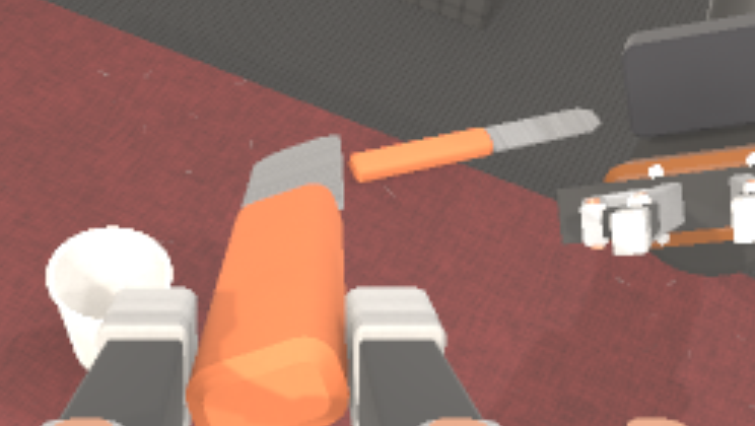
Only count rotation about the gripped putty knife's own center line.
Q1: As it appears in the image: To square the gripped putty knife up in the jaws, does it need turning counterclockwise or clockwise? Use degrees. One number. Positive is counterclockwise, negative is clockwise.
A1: -20

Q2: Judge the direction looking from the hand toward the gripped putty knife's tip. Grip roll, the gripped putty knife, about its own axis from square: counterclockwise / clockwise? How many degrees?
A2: Counterclockwise, 20 degrees

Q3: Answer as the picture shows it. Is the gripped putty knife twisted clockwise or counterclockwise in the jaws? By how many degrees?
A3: Counterclockwise, 20 degrees

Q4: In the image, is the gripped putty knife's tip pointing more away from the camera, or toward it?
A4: Away

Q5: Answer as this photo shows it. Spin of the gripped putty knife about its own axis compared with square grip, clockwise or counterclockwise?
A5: Counterclockwise
